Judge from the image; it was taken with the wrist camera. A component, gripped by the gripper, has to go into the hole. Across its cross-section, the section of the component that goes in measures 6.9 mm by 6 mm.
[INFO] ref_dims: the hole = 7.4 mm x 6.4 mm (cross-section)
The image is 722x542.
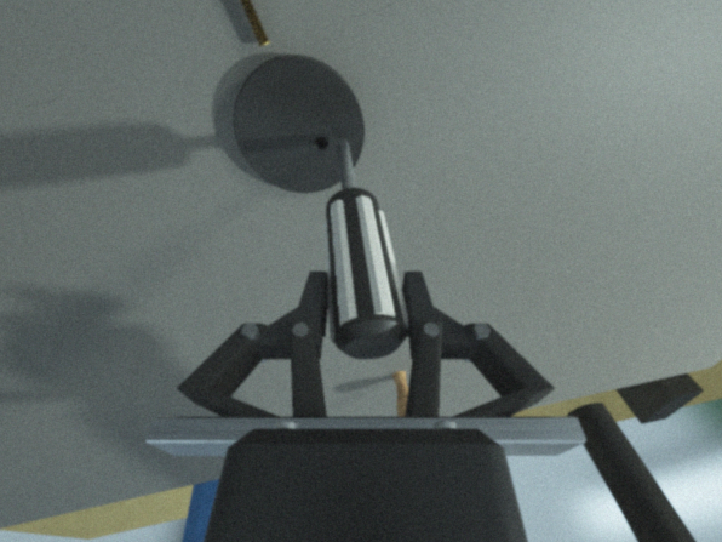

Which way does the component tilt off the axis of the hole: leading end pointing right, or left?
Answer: Right
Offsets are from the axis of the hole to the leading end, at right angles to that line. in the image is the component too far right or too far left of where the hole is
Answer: too far right
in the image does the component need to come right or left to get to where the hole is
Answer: left
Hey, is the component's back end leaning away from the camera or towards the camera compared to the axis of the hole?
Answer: Away
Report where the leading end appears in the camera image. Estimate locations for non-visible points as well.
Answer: (342, 144)
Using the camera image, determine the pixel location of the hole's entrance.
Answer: (321, 143)
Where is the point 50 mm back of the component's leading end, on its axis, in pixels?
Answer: (351, 200)
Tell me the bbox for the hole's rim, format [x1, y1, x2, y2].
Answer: [314, 137, 327, 149]
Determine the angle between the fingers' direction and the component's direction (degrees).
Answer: 7°
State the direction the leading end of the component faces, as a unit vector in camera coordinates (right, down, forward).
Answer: [-0.12, -0.79, 0.61]
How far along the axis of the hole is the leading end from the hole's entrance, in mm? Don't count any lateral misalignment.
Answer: 8.1 mm
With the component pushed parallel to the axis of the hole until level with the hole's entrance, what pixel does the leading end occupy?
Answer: (341, 138)
